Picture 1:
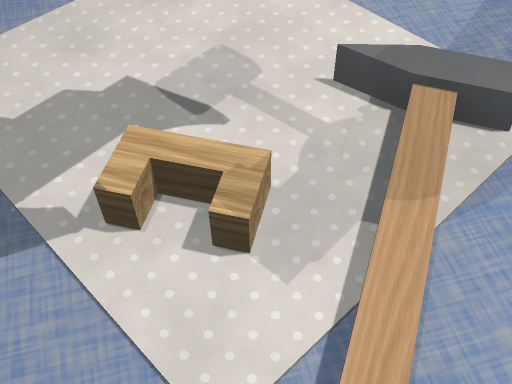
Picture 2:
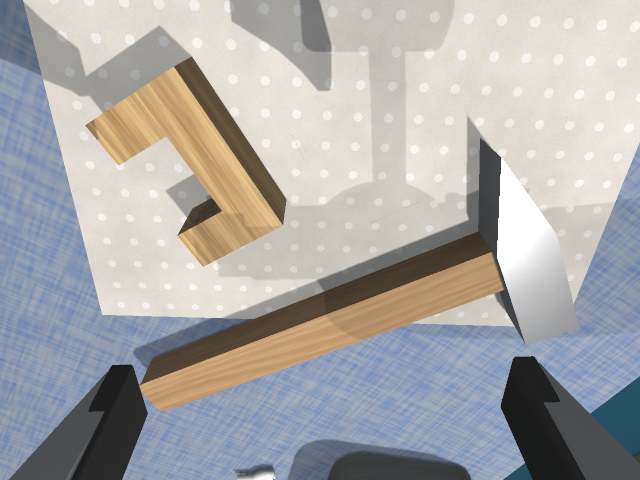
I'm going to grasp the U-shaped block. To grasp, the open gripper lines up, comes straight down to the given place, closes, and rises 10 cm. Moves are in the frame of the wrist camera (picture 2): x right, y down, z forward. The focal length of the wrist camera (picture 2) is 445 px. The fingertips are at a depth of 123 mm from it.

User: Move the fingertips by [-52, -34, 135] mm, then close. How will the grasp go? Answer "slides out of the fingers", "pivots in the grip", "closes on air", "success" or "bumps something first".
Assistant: slides out of the fingers
